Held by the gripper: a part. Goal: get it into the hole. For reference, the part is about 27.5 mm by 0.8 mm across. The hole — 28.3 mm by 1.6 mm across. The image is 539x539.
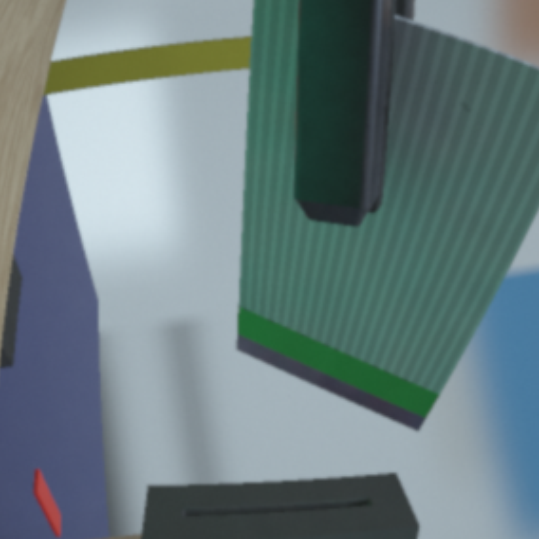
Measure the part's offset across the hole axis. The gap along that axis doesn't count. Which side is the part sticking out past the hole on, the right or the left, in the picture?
right
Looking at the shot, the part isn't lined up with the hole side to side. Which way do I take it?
Left
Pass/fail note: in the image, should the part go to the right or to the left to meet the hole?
To the left
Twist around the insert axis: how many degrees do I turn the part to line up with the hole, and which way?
30°, counterclockwise
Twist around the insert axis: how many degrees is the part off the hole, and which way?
30°, clockwise
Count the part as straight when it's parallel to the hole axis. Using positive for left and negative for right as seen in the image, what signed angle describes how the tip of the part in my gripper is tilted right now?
5°
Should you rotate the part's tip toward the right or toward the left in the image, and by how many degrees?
Toward the right, 5°
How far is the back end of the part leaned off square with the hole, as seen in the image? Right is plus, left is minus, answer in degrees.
5°
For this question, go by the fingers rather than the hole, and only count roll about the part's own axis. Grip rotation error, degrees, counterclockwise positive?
-4°
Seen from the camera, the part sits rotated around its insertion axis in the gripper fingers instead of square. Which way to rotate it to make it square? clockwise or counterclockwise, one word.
counterclockwise
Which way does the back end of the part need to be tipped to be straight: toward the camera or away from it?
The back end needs to be tipped away from the camera.
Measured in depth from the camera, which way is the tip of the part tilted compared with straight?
Away from the camera
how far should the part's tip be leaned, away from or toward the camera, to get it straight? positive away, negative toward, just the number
-32°
